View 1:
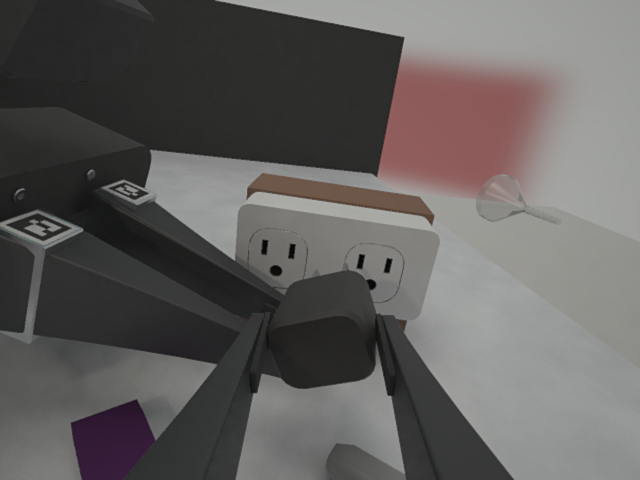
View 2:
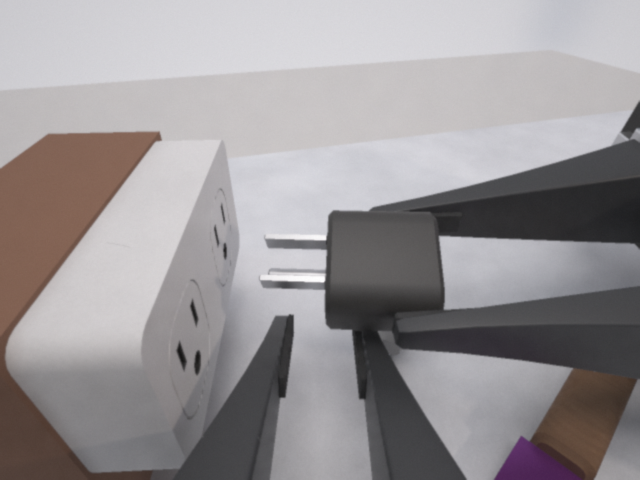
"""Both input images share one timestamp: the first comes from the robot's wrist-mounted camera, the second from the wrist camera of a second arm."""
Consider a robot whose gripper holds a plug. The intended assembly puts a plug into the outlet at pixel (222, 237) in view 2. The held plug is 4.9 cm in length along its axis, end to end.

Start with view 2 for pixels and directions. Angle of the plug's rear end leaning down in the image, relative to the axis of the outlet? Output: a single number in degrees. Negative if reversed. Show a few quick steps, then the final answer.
Leading end at [266, 268]
30 mm back along its center line: [367, 271]
If it were straight, that would be at [366, 264]
The difference has a component of 5.9 px down in the image
At about 3.37 px/mm, that's 5.9 / 3.37 = 1.8 mm
Its rear end leans asin(1.8 / 30) = 3° that way, so its leading end points up in the image
=> 3

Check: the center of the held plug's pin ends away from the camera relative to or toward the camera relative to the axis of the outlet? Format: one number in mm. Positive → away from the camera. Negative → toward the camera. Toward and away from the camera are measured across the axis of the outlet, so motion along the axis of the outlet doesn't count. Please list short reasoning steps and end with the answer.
View 2: leading end at [266, 268], outlet at [222, 237]
View 1: leading end at [336, 283], outlet at [372, 273]
Let g be the gap along the axis, d the offset away from view 2's camera, and s the offset downward in view 2
s ≈ 10.1 mm
In view 2 it looks 12.3 mm out along the axis: 0.98 g + 0.21 d - 0.01 s = 12.3
In view 1 it looks 1.4 mm out along the axis: 0.44 g + 0.76 d + 0.47 s = 1.4
Solving: g = 15.5 mm, d = -13.4 mm
=> -13.4

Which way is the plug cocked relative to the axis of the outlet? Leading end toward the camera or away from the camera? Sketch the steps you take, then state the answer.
If it were straight, the plug would be seen about 84° from end-on
It's seen about 79° from end-on
Its rear end leans 84 - 79 = 5° toward the camera, so its leading end points away from the camera
=> away

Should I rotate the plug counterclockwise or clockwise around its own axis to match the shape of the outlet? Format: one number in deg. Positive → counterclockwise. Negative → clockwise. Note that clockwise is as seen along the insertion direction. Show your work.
Across its leading end, its midline runs from [263, 290] to [268, 246]
Matched to the outlet, that would run from [261, 284] to [269, 253]
So it's rolled about 25° counterclockwise
=> -25

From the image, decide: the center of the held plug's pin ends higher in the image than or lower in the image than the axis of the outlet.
lower

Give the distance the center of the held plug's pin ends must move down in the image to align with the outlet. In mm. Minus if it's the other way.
-10.1
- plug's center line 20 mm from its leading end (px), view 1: [330, 306]
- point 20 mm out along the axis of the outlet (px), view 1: [376, 294]
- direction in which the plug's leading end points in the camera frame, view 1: [0.15, -0.33, 0.93]
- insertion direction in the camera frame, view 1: [0.05, -0.35, 0.93]
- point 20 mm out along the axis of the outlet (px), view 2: [282, 235]
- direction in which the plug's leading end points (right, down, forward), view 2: [-1.00, -0.03, 0.05]
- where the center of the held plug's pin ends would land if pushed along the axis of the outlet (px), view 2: [213, 269]
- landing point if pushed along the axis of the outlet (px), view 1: [336, 267]
